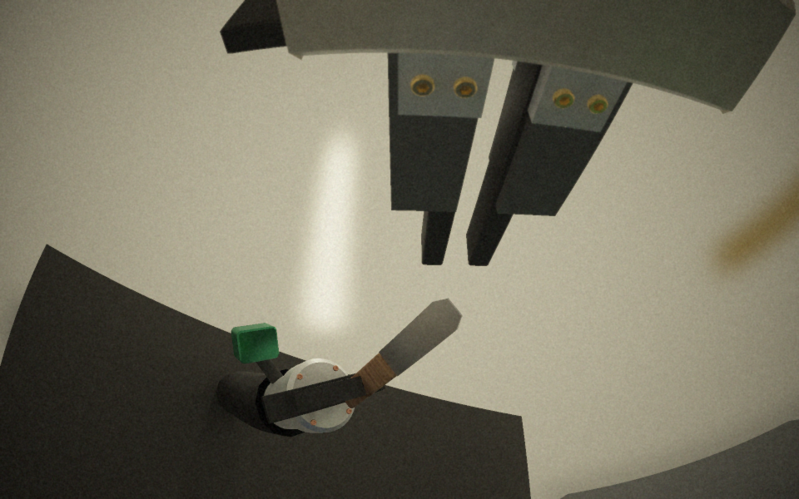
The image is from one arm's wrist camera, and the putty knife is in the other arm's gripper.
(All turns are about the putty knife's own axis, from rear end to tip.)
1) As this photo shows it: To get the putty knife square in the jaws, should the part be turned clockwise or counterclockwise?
clockwise
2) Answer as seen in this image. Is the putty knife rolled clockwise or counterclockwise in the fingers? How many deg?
15 degrees counterclockwise
